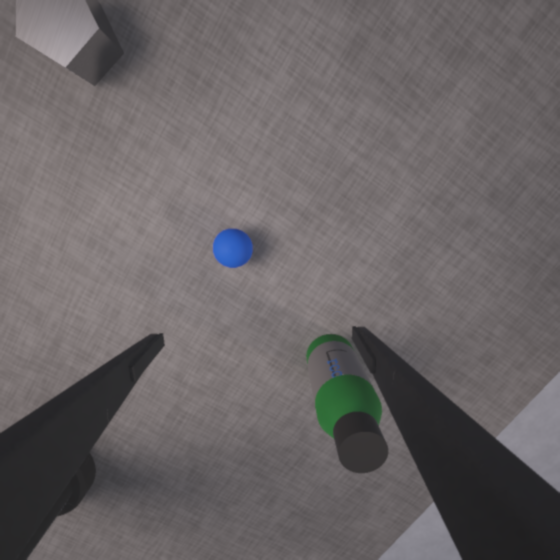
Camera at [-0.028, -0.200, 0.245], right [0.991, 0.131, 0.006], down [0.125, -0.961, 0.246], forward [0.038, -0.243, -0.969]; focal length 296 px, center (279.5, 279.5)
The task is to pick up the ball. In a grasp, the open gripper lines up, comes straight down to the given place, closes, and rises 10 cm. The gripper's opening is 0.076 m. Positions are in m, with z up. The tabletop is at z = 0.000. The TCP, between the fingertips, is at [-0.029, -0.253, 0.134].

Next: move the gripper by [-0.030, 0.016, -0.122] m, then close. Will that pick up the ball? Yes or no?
Yes

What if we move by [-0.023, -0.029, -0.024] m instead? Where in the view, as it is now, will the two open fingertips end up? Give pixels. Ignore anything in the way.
[133, 365] and [284, 360]

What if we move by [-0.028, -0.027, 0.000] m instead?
[94, 389] and [273, 383]

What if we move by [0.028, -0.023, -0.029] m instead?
[238, 360] and [383, 355]

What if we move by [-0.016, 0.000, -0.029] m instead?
[152, 309] and [305, 304]

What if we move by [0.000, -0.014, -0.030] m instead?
[184, 337] and [332, 332]

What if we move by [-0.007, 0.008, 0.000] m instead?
[148, 318] and [338, 311]

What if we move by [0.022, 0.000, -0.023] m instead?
[227, 323] and [384, 317]

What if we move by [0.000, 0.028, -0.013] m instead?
[178, 264] and [356, 258]
